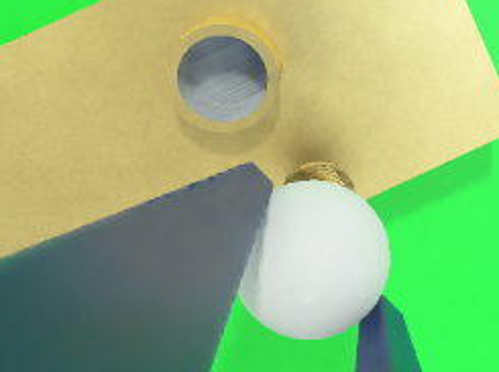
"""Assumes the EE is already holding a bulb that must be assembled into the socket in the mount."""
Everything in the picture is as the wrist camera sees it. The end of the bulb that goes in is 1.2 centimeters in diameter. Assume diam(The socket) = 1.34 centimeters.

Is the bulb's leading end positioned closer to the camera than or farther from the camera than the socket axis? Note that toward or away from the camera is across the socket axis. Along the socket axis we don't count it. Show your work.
Leading end at (319, 196), socket at (222, 79)
Gap along the axis ≈ 0.4 mm
Pushed straight in, it lands at (319, 195)
Its miss has a component of 96.6 px farther from the camera
Scale that way ≈ 6.29 px/mm
Offset = 96.6 / 6.29 = 15.4 mm
Final answer: farther
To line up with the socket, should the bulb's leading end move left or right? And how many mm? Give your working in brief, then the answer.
Leading end at (319, 196), socket at (222, 79)
Gap along the axis ≈ 0.4 mm
Pushed straight in, it lands at (319, 195)
Its miss has a component of 117.8 px right
Scale that way ≈ 6.61 px/mm
Offset = 117.8 / 6.61 = 17.8 mm
Final answer: 17.8 mm left
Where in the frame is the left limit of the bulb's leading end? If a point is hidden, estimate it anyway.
(282, 189)
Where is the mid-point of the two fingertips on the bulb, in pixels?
(318, 246)
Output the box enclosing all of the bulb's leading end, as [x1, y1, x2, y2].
[282, 161, 355, 230]
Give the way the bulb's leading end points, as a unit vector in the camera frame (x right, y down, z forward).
[-0.09, -0.22, 0.97]
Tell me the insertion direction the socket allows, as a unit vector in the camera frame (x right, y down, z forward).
[-0.13, -0.21, 0.97]
